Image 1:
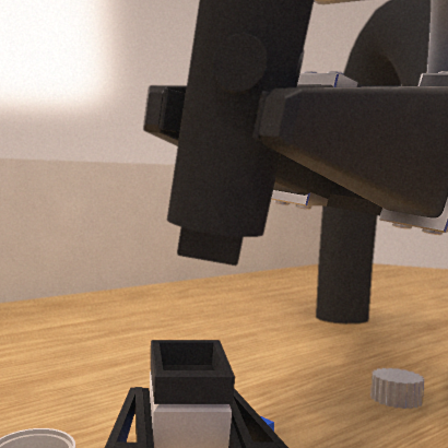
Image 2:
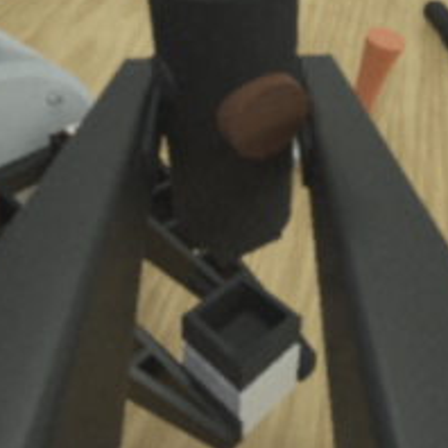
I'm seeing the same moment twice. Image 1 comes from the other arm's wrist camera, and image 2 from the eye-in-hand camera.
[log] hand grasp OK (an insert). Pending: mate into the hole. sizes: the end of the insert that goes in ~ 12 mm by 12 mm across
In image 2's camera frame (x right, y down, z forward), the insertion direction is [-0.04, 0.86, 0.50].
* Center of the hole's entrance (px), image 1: [189, 355]
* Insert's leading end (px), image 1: [209, 255]
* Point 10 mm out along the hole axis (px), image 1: [192, 315]
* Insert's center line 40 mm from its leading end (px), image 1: [248, 41]
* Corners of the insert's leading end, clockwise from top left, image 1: [186, 245], [238, 254], [236, 266], [178, 255]
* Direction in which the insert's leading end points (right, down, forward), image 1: [-0.12, 0.94, 0.31]
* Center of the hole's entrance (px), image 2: [242, 315]
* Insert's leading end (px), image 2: [234, 230]
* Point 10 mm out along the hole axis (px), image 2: [243, 278]
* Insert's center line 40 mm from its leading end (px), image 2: [225, 31]
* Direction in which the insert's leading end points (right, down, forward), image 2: [0.01, 0.80, 0.60]
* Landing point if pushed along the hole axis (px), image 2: [231, 323]
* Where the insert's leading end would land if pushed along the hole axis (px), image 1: [202, 355]
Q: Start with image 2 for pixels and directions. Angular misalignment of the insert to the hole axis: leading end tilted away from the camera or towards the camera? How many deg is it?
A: Away, 7°
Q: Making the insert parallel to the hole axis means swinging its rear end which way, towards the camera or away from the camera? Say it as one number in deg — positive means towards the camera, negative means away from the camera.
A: -7
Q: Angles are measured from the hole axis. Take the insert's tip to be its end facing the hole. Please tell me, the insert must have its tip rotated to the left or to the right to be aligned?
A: To the left.
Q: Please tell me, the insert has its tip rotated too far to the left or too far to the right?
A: Too far to the right.
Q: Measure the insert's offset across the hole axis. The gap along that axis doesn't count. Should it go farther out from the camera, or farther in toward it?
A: Farther out from the camera, 2 mm.
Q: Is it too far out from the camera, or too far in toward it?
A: Too far in toward the camera, 2 mm.
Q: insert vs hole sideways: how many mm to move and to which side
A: 2 mm, right
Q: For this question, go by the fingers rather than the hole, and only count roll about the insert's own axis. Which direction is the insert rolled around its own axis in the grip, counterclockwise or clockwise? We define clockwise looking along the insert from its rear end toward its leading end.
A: Counterclockwise
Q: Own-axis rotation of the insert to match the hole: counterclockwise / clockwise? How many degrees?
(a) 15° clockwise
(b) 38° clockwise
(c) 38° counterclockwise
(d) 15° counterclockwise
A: d
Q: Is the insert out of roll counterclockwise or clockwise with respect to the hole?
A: Clockwise
